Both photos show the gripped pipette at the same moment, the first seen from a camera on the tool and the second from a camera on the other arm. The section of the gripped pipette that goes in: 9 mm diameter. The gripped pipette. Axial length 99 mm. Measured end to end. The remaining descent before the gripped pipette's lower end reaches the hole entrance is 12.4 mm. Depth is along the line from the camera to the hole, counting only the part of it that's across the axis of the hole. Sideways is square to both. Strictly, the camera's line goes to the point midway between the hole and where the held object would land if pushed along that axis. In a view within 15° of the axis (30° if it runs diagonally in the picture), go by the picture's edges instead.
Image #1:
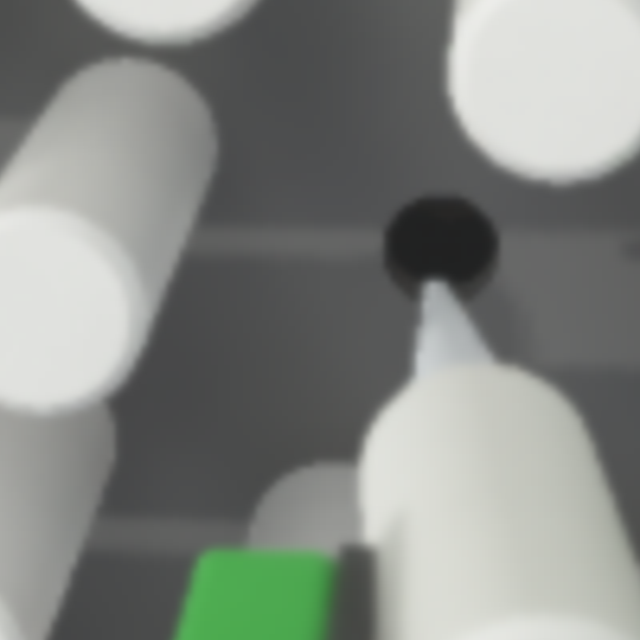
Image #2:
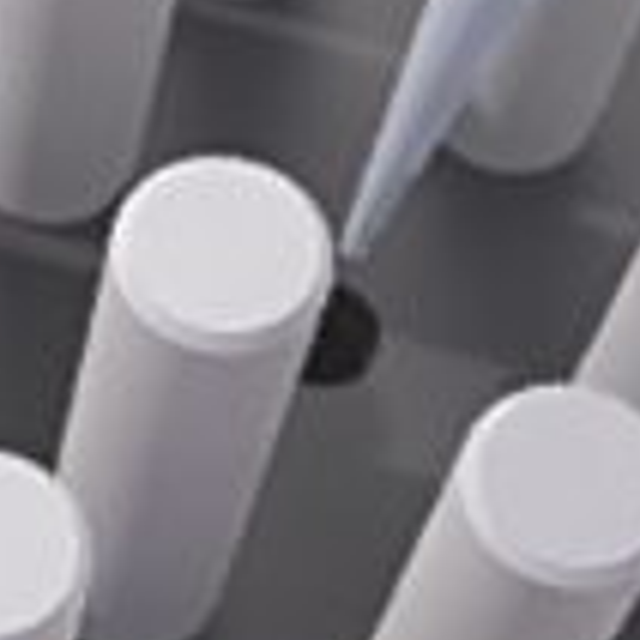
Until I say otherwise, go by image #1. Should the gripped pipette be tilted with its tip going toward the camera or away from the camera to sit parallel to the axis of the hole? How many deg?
Toward, 4°
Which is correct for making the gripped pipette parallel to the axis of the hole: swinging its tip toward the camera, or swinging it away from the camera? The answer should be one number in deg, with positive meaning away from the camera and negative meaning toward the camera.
-4
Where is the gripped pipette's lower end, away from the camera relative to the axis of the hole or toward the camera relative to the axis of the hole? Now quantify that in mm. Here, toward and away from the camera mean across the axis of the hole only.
0 mm
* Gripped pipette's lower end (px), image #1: (436, 291)
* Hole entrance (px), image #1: (441, 251)
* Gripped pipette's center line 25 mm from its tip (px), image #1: (454, 371)
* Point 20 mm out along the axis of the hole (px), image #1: (433, 323)
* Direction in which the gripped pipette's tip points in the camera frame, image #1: [-0.08, -0.20, 0.98]
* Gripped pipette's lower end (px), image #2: (352, 249)
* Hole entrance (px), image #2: (321, 333)
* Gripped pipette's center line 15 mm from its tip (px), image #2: (410, 133)
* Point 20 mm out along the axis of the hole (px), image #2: (370, 197)
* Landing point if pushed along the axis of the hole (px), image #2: (322, 331)
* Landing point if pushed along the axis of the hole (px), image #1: (441, 248)
